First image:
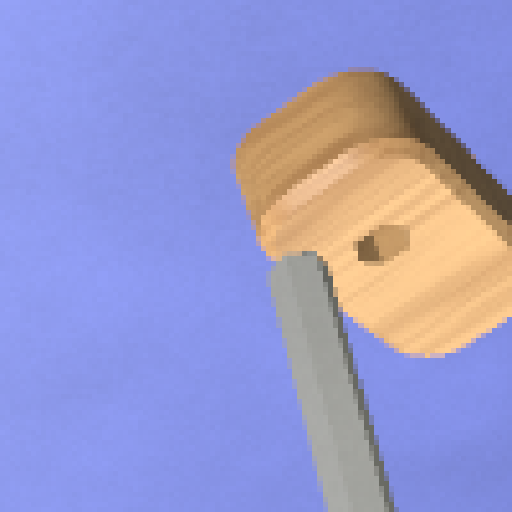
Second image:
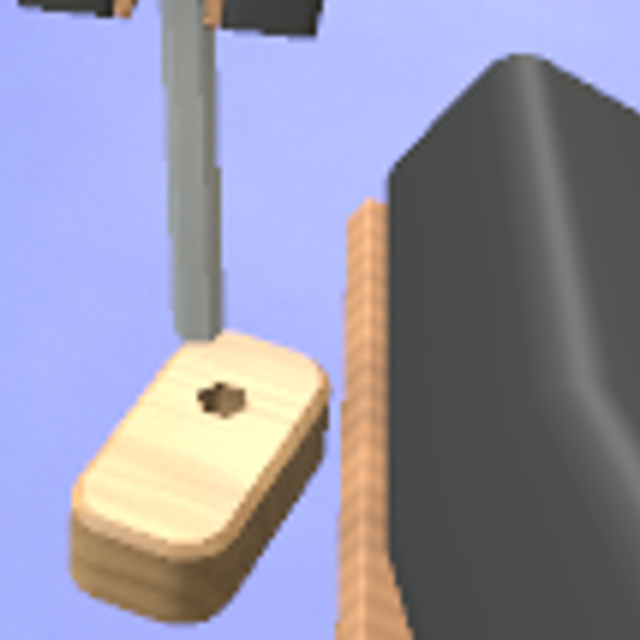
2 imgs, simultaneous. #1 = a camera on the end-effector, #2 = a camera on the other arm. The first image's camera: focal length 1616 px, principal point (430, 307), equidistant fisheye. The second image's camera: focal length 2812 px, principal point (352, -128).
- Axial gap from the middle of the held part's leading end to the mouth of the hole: 2.0 mm
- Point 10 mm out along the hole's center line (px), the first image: (418, 327)
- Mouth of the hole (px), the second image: (222, 400)
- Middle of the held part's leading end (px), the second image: (198, 331)
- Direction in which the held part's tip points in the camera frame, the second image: [0.00, 0.89, 0.47]
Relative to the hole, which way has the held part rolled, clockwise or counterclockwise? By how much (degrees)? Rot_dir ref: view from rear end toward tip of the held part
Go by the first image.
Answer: Unclear from this view: probably between 5° clockwise and 27° counterclockwise. A closer look or another angle would help.
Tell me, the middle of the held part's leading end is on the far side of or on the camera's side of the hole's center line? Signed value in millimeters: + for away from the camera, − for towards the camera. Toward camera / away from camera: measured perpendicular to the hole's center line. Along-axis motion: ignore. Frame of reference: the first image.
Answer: -4.3
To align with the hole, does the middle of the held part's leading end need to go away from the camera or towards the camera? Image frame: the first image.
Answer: Away
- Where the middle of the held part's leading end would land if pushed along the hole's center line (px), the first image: (290, 250)
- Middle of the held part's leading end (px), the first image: (297, 266)
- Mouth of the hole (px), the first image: (383, 244)
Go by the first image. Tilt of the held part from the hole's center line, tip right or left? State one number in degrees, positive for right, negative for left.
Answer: 5
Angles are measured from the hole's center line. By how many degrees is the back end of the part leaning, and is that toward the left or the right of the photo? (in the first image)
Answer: 5°, toward the left.
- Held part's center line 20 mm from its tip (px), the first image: (347, 456)
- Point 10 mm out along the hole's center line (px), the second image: (228, 326)
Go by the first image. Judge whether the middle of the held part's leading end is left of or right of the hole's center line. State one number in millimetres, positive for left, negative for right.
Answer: 8.0
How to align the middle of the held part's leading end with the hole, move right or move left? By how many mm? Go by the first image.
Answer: Right, 8.0 mm
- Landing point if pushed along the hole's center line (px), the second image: (197, 346)
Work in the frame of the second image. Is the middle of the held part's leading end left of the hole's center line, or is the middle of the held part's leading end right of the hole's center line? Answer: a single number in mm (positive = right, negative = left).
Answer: -3.1
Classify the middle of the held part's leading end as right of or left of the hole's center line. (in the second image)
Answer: Left
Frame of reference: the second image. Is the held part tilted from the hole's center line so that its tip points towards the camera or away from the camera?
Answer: Towards
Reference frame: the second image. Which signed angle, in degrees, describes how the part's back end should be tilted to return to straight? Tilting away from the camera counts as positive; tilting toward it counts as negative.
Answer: -2°
